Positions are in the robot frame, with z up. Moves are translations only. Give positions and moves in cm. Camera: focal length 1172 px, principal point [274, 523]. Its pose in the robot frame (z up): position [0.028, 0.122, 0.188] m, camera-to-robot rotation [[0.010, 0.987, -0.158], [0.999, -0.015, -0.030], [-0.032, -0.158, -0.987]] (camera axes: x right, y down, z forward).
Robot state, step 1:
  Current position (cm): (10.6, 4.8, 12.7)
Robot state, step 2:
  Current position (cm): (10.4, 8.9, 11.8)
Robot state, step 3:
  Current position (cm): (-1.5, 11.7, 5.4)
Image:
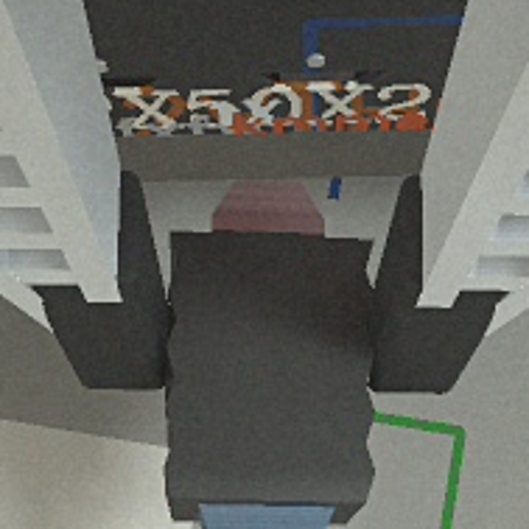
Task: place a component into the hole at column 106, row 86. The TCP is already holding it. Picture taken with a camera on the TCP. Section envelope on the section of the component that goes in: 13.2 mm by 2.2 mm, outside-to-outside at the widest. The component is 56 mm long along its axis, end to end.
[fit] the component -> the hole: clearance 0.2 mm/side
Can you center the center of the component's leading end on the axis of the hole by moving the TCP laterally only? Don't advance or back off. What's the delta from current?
(0.0, -1.9, 0.0)
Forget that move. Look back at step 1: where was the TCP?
(10.6, 4.8, 12.7)
